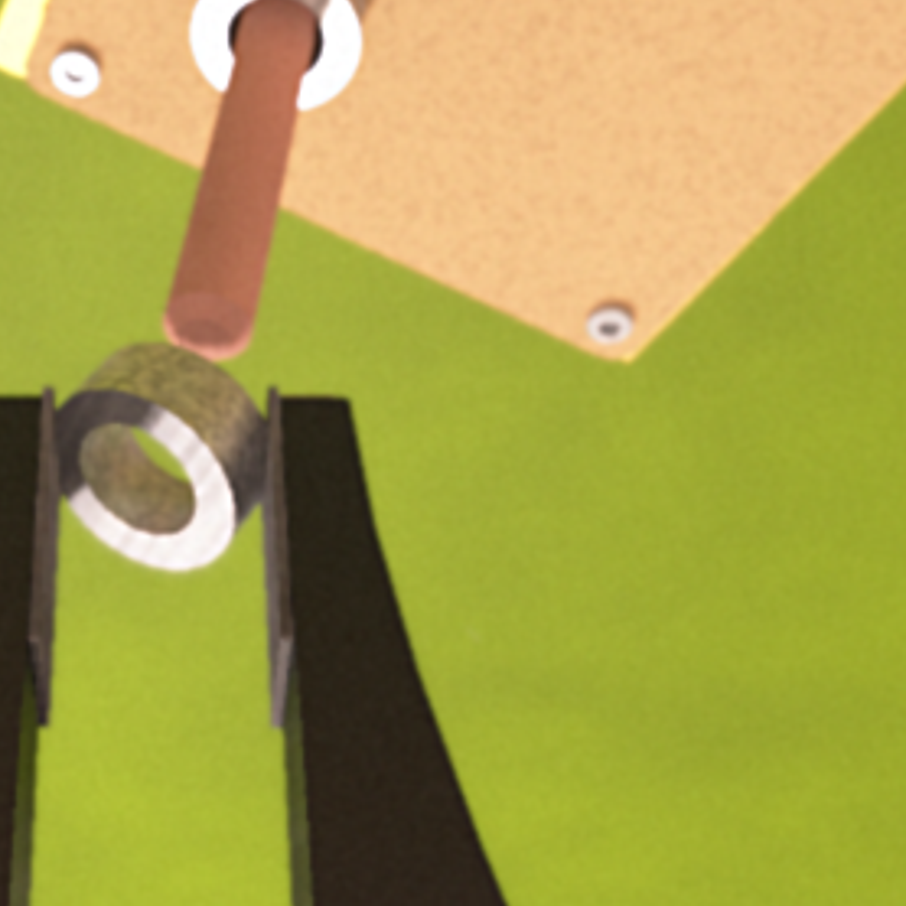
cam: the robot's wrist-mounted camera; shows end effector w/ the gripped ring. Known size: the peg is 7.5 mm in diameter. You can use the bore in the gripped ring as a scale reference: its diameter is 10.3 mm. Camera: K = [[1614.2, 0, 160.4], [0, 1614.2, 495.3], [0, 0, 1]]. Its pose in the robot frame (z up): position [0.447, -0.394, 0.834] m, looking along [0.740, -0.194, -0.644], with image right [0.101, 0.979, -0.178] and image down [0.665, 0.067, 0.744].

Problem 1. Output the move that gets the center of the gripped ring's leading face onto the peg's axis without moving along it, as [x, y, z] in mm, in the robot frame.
[-0.6, 0.1, 0.0]

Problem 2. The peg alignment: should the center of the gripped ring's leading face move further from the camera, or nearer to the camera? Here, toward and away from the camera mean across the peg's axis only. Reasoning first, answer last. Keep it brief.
Leading end at (184, 430), peg at (204, 339)
Gap along the axis ≈ 9.7 mm
Pushed straight on, it lands at (204, 344)
Its miss has a component of 5.7 px further from the camera
Scale that way ≈ 8.81 px/mm
Offset = 5.7 / 8.81 = 0.6 mm
Final answer: Nearer

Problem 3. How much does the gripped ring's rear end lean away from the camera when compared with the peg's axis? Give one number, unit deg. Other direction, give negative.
-4

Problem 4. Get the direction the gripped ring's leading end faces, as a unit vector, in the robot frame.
[0.15, 0.33, -0.93]

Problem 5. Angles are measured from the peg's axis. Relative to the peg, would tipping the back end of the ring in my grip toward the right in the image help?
Yes

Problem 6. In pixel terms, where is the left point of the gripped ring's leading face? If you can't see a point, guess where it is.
(96, 383)

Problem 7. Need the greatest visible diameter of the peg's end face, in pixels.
55 px

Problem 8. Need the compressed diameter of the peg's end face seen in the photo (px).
39 px

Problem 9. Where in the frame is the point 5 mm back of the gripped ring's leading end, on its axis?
(151, 465)

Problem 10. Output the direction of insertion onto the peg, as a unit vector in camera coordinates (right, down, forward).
[0.18, -0.74, 0.64]

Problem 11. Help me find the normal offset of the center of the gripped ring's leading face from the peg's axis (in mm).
0.6 mm
